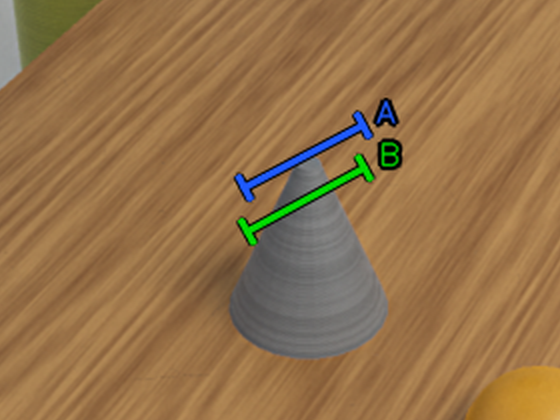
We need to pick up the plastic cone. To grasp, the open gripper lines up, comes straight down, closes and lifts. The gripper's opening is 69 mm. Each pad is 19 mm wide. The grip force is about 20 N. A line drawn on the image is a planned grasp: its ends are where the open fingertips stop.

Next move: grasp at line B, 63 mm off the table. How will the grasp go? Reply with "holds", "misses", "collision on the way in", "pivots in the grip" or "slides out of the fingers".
holds
